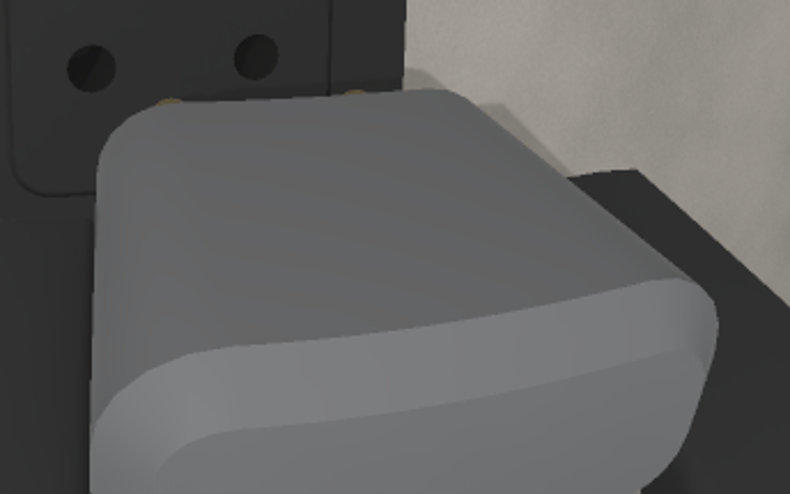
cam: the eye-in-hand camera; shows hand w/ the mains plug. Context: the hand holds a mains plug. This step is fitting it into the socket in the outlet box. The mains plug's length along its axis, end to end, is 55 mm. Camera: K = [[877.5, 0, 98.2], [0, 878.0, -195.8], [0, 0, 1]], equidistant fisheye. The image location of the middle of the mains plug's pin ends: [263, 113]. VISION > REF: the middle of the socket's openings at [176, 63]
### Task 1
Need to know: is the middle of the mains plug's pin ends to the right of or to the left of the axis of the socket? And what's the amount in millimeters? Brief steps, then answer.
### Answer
Tip at [263, 113], socket at [176, 63]
Gap along the axis ≈ 11.1 mm
Pushed straight in, it lands at [230, 85]
Its miss has a component of 54.7 px to the right
Scale that way ≈ 8.54 px/mm
Offset = 54.7 / 8.54 = 6.4 mm
Answer: 6.4 mm right
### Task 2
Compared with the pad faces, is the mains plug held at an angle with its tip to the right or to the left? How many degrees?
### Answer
0 degrees
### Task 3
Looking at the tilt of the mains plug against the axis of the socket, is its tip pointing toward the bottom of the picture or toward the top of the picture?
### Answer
up
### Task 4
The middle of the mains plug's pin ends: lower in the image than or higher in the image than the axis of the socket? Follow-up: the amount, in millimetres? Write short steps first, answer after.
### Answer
Tip at [263, 113], socket at [176, 63]
Gap along the axis ≈ 11.1 mm
Pushed straight in, it lands at [230, 85]
Its miss has a component of 25.1 px toward the bottom of the picture
Scale that way ≈ 8.45 px/mm
Offset = 25.1 / 8.45 = 3.0 mm
Answer: 3.0 mm lower
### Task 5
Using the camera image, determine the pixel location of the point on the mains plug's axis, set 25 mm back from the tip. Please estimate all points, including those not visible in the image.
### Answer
[318, 220]
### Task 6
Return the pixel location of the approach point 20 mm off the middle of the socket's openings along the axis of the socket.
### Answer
[231, 117]
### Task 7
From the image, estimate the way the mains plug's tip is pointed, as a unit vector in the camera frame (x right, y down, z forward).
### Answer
[0.01, 0.00, 1.00]
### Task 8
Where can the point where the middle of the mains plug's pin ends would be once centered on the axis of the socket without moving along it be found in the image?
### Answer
[203, 90]
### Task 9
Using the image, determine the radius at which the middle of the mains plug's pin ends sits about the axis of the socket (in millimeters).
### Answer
7.1
